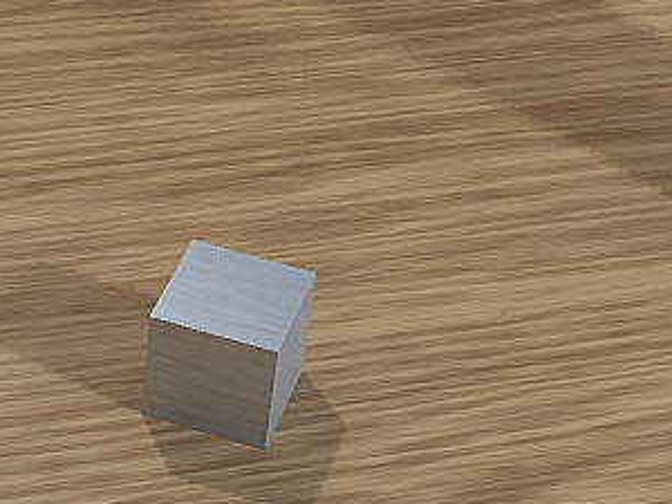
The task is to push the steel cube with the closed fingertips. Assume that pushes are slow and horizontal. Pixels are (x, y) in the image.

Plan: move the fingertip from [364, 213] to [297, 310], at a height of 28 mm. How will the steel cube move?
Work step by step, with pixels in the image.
In the image, it goes mostly down.
The center of mass is at [228, 344]. Projected to the push's height, it's at [232, 312].
The push's line passes right of the center of mass.
Pushing down, right of the center of mass, turns it clockwise.
Answer: It slides, and turns clockwise by about 20° (seen from above).
